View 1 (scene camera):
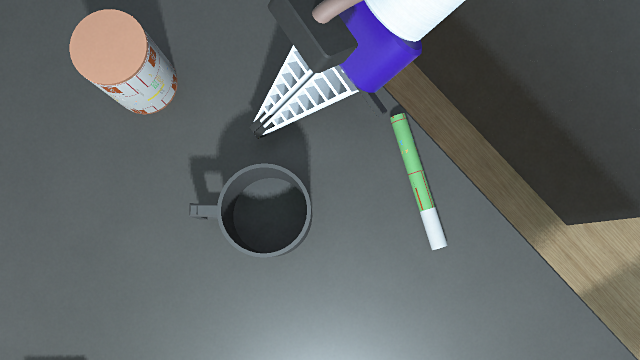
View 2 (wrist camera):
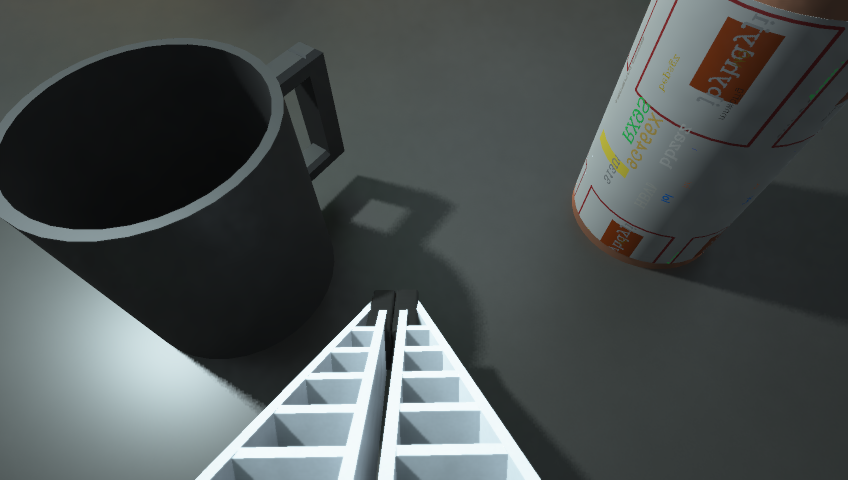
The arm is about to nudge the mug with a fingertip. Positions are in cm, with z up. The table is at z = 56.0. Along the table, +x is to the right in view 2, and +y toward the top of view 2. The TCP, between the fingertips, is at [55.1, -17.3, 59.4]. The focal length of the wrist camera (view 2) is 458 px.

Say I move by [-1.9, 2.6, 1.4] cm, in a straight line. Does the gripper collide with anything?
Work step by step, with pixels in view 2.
Path of the gripper's tip: [396, 307] to [342, 222]
Height above the table: 3.4 cm to 4.8 cm
Nothing is in the way.
Answer: No.

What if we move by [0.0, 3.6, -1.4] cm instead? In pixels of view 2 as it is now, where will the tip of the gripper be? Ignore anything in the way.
[401, 243]

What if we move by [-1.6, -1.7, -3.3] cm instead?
[359, 385]

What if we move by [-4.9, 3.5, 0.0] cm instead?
[272, 225]

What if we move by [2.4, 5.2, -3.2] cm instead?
[456, 233]

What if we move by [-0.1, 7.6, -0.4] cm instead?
[401, 154]

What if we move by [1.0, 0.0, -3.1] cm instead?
[426, 340]

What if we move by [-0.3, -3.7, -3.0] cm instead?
[389, 437]
